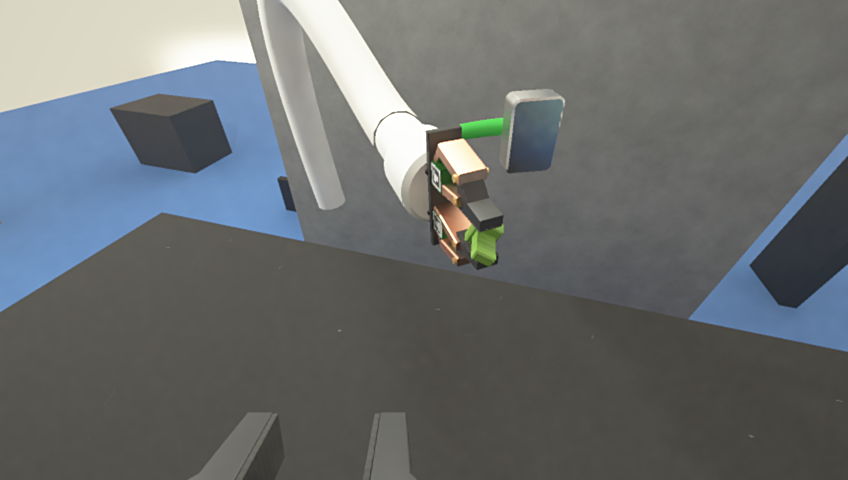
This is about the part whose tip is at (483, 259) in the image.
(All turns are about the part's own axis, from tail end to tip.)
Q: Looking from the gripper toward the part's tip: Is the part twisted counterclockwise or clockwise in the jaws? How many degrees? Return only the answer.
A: counterclockwise, 27.3°
